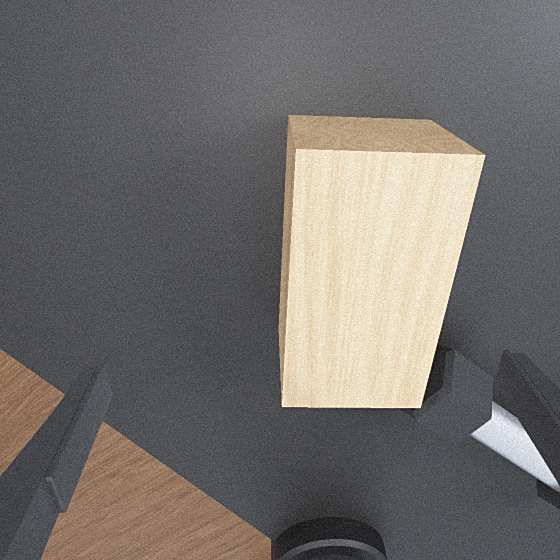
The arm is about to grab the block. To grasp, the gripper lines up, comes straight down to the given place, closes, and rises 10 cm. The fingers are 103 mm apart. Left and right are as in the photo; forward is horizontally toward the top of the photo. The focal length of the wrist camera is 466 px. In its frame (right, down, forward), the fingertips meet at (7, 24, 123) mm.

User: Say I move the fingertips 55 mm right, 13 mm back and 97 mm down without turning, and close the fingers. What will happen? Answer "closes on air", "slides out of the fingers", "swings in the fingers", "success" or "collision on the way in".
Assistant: collision on the way in

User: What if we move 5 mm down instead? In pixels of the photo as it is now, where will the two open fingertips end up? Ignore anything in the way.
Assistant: (114, 366) and (490, 353)

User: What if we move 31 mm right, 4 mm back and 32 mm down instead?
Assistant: (233, 319) and (544, 309)

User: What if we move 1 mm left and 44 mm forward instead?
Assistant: (68, 225) and (540, 210)

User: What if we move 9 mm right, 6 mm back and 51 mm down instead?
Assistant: (176, 294) and (457, 285)
